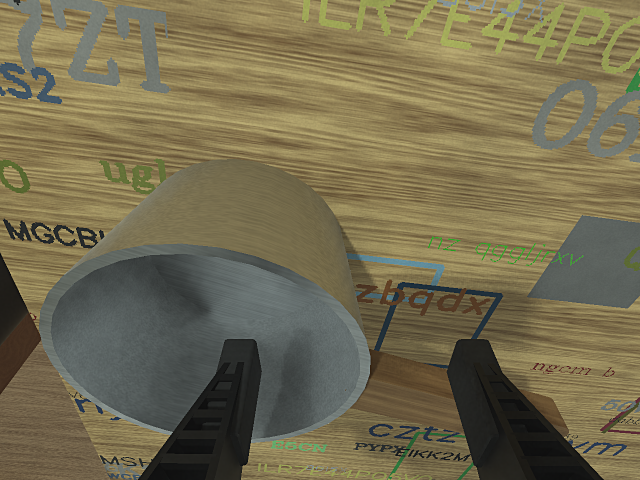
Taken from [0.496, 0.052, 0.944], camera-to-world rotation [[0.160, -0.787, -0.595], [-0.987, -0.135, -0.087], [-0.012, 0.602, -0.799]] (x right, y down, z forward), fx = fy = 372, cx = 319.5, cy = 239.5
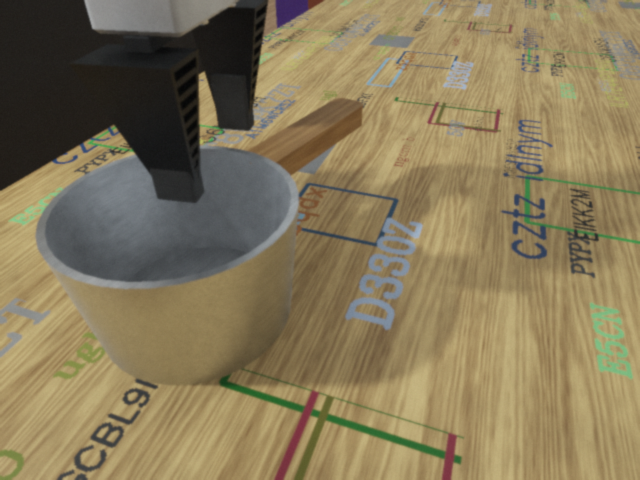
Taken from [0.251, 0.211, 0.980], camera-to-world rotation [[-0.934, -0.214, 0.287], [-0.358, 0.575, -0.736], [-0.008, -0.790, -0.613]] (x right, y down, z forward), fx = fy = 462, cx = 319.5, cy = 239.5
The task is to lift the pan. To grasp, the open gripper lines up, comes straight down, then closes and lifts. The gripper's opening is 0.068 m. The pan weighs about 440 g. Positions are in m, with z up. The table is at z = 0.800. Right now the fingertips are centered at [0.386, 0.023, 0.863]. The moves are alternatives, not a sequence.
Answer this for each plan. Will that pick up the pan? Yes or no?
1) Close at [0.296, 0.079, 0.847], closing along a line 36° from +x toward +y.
No
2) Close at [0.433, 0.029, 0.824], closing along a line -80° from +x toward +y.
No
